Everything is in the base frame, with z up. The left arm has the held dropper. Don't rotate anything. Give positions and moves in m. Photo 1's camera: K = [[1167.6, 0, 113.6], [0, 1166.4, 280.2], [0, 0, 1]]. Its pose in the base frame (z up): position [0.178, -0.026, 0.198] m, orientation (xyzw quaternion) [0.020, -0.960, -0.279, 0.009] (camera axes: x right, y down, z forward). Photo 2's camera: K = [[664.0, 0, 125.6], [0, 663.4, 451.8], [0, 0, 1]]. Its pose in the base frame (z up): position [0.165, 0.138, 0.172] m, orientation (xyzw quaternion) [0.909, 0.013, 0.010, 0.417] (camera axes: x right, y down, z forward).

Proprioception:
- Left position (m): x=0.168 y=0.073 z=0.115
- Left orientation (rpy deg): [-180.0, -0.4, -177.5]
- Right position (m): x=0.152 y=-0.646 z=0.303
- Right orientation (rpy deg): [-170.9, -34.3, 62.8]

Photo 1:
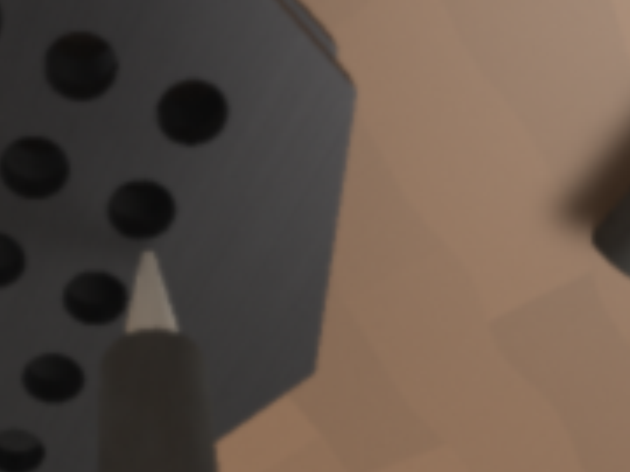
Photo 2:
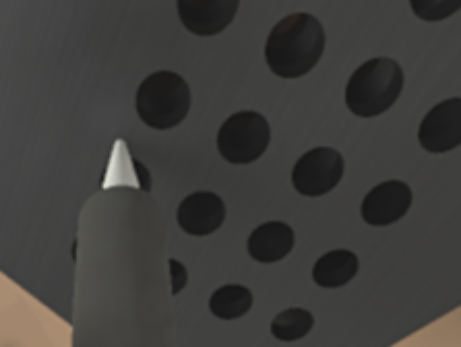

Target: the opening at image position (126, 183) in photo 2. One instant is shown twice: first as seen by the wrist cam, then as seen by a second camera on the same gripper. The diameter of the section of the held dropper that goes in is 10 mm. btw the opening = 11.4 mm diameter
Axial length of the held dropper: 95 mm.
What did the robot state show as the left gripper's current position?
x=0.168 y=0.073 z=0.115
